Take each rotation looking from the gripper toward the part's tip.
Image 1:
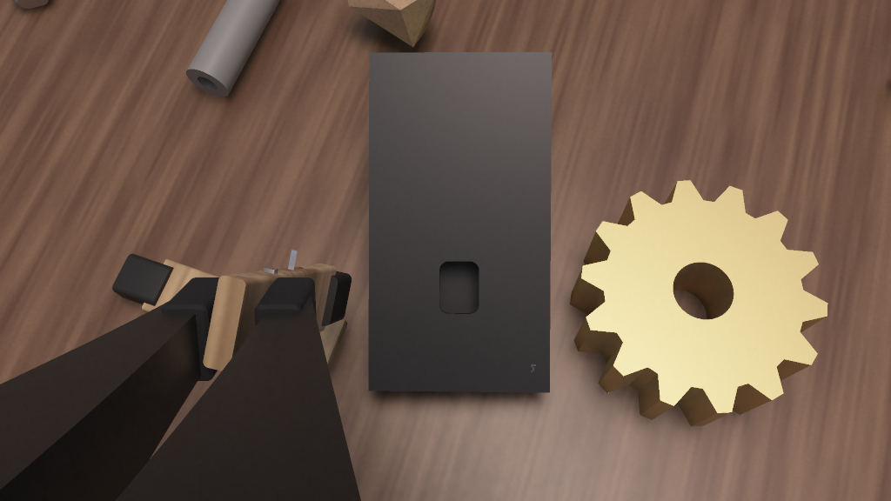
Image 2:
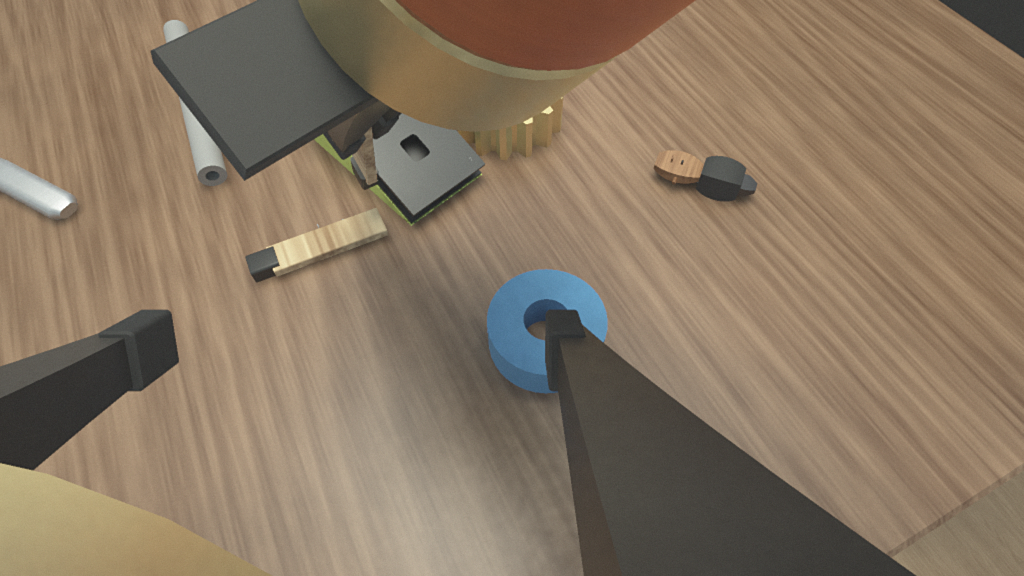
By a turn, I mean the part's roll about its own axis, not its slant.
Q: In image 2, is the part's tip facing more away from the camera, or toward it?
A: Away
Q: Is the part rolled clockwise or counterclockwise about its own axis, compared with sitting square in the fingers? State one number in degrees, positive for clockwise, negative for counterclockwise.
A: 11.6
